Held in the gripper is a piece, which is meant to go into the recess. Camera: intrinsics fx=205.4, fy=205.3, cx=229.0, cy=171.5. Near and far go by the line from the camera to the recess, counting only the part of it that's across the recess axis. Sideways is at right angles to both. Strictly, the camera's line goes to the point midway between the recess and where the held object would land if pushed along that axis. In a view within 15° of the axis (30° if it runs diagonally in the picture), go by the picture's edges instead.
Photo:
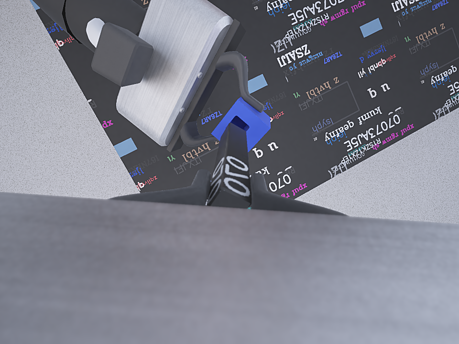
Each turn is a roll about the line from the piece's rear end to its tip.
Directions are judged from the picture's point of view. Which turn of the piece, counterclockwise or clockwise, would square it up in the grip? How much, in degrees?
Counterclockwise, 26.9°
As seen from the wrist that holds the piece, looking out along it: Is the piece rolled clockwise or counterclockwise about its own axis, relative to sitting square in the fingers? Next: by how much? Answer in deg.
Clockwise, 26.9°
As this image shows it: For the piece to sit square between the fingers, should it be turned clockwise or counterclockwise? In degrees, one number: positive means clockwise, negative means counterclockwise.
-26.9
